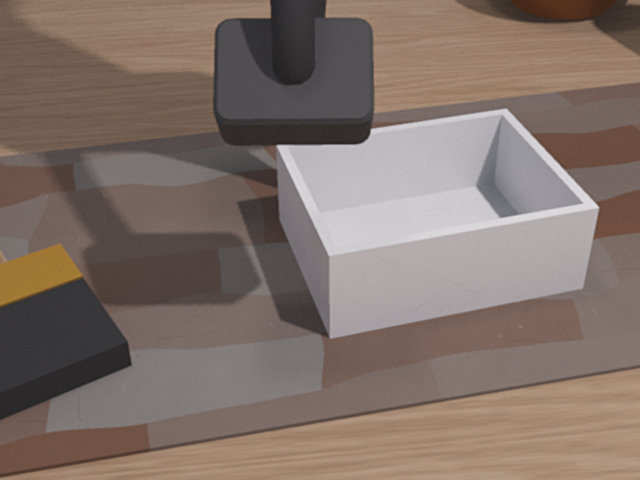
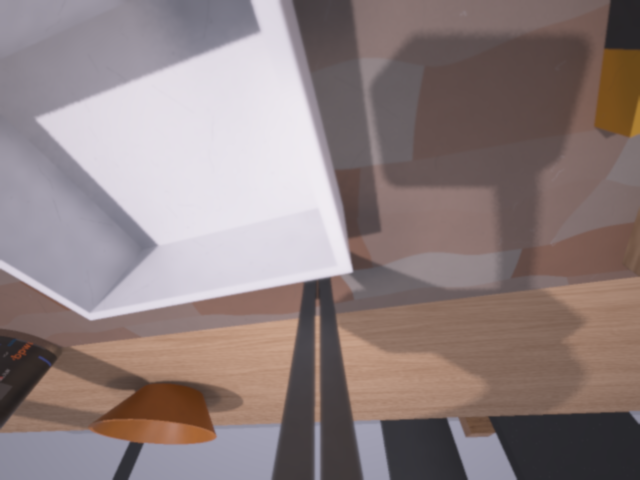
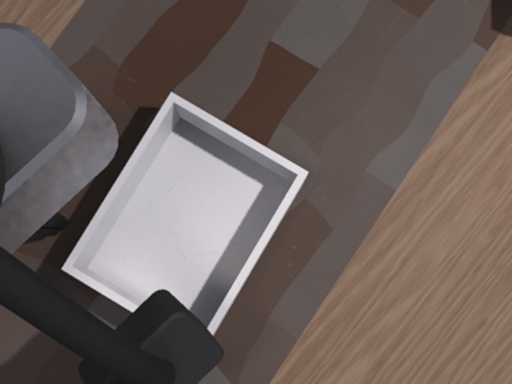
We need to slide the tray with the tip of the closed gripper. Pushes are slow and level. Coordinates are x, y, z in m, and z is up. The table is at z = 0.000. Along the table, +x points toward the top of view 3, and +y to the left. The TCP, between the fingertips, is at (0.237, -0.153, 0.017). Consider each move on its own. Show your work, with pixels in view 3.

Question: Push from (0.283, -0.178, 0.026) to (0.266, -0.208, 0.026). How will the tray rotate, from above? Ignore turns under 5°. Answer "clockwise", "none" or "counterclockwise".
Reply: Center of mass: (189, 224)
Path: (106, 139) to (160, 172)
Looking along the push, its line passes 0.016 m left of the center of mass.
Pushing on the left turns it clockwise.
Answer: clockwise

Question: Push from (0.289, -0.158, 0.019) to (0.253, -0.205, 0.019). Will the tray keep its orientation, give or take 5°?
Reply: Center of mass: (189, 224)
Path: (73, 131) to (157, 198)
The line of the push goes through the center of mass.
That leaves almost no lever to turn it.
Answer: Yes

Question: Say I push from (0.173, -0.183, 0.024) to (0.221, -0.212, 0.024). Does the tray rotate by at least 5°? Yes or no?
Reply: Center of mass: (189, 224)
Path: (111, 348) to (167, 255)
The line of the push goes through the center of mass.
That leaves almost no lever to turn it.
Answer: No

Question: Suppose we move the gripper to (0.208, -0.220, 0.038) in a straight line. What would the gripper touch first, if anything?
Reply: Path of the gripper's tip: (60, 226) to (180, 281)
Height above the table: 0.017 m to 0.038 m
After 0.013 m, a finger hits the tray at (85, 229).
Answer: The tray
